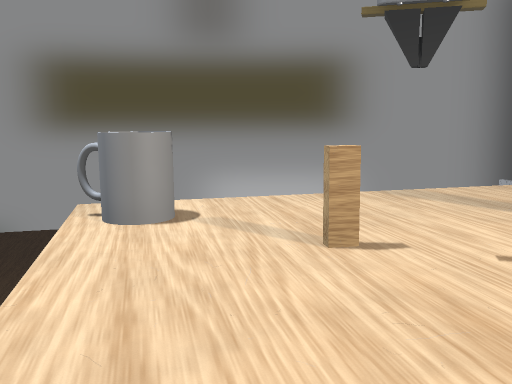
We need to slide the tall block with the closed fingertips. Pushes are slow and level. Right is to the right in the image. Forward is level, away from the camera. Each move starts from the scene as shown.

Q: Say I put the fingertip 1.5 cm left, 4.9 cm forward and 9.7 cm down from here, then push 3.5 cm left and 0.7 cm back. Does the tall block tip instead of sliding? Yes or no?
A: Yes

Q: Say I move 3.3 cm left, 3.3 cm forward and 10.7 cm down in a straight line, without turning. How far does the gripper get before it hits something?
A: About 9.0 cm

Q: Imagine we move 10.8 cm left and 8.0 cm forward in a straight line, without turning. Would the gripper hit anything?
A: No

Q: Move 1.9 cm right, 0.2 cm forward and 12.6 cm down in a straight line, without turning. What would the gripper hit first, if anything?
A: Nothing
